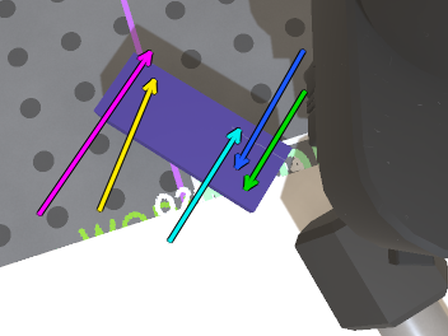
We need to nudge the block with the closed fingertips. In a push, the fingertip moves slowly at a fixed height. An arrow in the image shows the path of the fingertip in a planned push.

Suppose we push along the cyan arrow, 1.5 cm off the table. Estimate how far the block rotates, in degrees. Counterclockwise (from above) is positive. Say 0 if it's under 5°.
51

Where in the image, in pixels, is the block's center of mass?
[193, 134]

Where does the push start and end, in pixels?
From [170, 240] to [238, 130]
